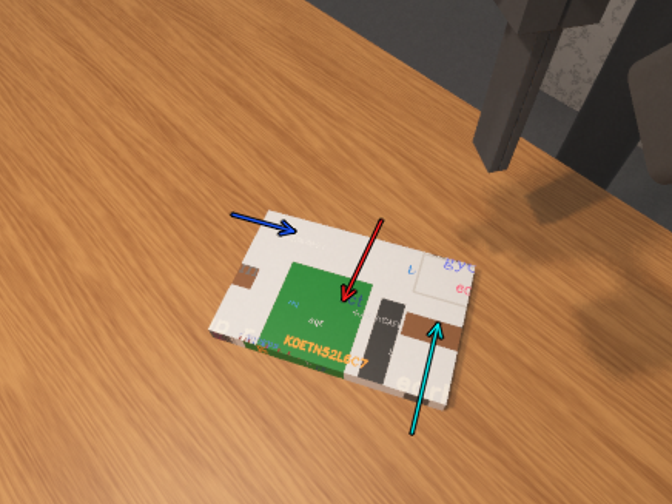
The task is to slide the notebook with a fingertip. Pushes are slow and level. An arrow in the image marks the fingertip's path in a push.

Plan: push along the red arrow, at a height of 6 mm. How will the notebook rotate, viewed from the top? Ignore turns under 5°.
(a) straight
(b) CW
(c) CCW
a
